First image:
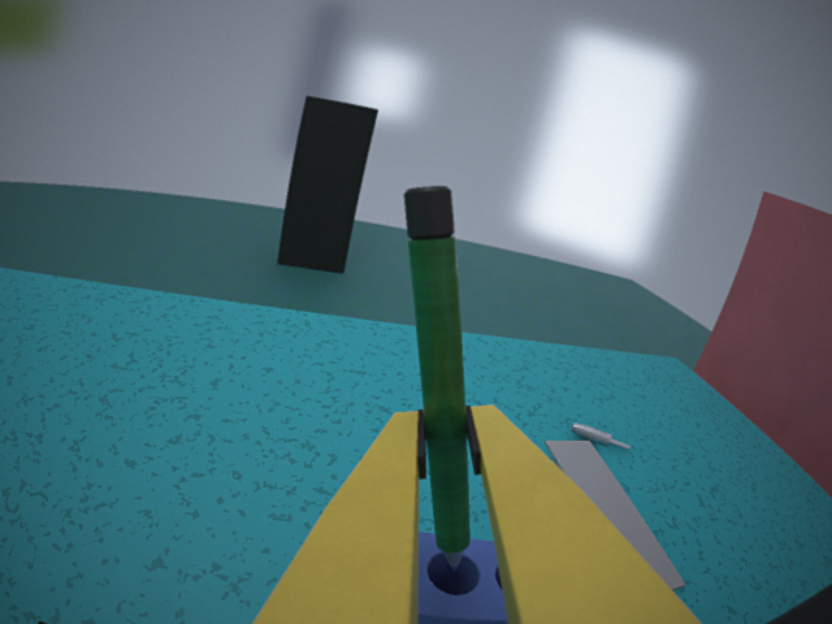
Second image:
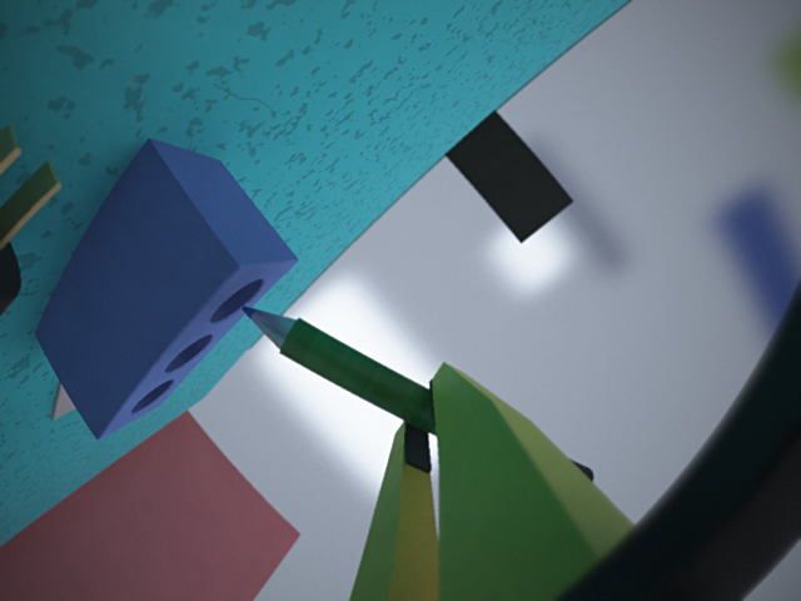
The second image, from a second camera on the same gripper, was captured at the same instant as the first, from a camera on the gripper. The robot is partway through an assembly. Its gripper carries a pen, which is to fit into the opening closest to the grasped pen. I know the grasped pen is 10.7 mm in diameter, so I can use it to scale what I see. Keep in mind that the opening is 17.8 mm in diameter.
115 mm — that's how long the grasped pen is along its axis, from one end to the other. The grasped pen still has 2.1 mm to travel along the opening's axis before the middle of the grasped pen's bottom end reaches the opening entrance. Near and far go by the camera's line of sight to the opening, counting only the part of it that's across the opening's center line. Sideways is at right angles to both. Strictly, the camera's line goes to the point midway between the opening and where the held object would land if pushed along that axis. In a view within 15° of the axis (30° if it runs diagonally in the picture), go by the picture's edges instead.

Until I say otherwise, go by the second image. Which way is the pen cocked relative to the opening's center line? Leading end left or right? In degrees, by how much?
left, 21°

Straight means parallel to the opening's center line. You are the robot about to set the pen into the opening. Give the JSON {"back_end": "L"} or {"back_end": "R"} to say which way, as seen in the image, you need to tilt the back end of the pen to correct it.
{"back_end": "L"}
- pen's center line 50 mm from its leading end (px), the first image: [447, 446]
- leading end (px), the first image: [454, 569]
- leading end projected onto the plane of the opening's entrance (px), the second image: [238, 301]
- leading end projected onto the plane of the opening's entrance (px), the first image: [452, 572]
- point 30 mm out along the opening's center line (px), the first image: [485, 518]

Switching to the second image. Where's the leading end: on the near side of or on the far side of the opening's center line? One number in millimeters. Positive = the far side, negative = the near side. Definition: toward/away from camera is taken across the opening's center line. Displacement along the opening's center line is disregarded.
-1
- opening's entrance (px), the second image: [237, 302]
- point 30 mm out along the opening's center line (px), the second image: [310, 392]
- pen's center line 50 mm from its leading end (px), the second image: [410, 401]
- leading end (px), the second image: [242, 307]
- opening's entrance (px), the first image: [454, 572]
